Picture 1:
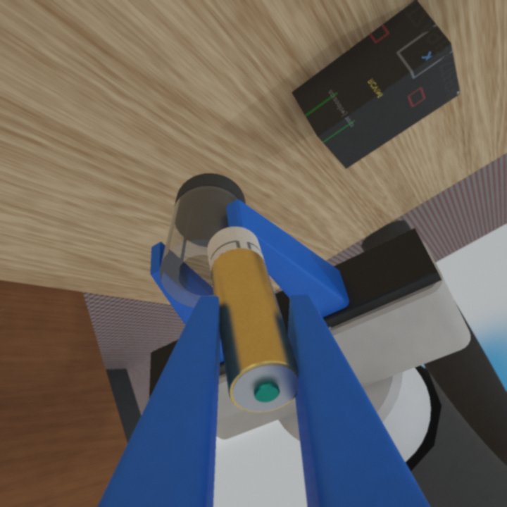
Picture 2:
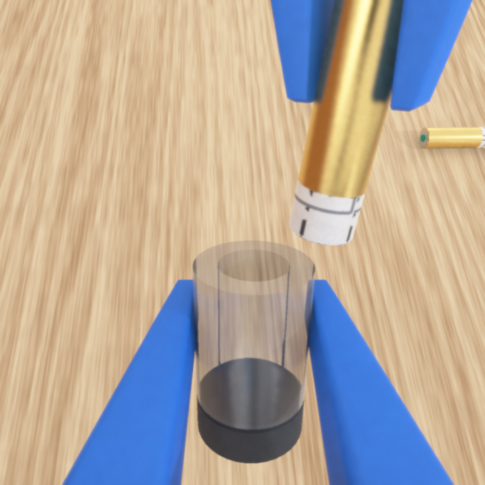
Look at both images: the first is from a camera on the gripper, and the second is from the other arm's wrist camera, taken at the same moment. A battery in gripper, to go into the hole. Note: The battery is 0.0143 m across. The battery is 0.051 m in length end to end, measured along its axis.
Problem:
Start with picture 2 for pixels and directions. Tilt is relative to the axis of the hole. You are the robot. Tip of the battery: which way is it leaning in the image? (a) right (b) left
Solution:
b

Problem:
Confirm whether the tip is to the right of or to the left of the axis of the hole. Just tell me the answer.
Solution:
Right

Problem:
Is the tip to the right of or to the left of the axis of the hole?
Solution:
Right

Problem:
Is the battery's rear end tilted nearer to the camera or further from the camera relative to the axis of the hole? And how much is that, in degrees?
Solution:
2 degrees nearer

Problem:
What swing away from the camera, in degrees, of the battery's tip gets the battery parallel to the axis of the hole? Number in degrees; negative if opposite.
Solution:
-2

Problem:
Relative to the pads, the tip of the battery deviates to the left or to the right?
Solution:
Left

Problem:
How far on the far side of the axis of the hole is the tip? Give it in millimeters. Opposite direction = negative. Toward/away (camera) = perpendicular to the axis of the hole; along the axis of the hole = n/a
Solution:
8.2

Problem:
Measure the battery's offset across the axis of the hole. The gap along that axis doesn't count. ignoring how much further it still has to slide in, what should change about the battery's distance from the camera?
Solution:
make it closer
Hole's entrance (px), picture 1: (203, 275)
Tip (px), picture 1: (233, 248)
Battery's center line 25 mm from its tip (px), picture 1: (246, 306)
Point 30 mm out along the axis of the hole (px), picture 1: (196, 349)
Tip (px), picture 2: (320, 231)
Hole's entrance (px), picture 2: (253, 264)
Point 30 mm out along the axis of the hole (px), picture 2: (257, 121)
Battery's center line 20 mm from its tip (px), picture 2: (341, 143)
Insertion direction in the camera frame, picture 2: [-0.01, 0.92, 0.40]
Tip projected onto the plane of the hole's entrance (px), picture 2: (318, 252)
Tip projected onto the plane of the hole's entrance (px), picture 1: (233, 238)

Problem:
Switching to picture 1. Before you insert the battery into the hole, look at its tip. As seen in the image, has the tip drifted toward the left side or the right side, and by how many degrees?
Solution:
The left side, 8 degrees

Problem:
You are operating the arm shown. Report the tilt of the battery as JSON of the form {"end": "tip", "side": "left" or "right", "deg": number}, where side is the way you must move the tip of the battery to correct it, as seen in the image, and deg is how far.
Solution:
{"end": "tip", "side": "right", "deg": 8}
